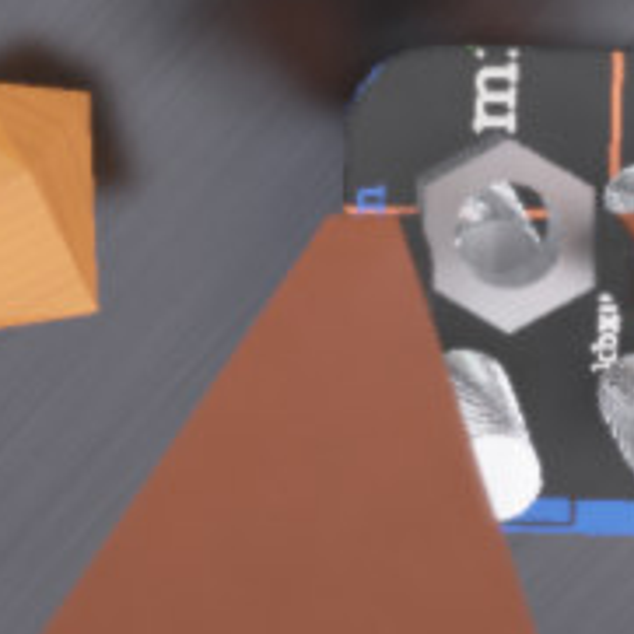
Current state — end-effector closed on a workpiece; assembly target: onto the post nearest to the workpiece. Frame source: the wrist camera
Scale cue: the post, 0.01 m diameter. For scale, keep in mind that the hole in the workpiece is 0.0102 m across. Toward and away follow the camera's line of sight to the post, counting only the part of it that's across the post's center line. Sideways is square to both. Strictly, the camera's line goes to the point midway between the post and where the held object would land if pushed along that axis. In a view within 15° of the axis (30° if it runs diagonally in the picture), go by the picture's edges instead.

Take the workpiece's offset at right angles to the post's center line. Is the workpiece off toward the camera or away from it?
toward
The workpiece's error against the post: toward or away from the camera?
Toward
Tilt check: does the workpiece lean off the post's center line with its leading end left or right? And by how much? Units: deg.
Left, 3 degrees
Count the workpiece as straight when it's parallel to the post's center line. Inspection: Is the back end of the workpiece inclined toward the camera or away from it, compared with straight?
The back end is inclined 6° toward the camera.
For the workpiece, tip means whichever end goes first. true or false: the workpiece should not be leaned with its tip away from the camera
true
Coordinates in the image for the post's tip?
(498, 263)
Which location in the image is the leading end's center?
(496, 222)
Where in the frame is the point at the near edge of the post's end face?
(477, 221)
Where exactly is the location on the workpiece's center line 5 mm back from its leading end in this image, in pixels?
(503, 230)
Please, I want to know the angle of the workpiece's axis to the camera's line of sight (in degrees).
11 degrees
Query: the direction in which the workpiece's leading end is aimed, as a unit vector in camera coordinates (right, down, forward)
[0.07, 0.02, 1.00]
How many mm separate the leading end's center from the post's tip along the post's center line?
1 mm
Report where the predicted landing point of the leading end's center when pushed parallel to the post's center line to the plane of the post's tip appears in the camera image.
(495, 219)
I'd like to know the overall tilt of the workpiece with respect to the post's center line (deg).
7 degrees
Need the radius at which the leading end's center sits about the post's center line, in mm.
5 mm
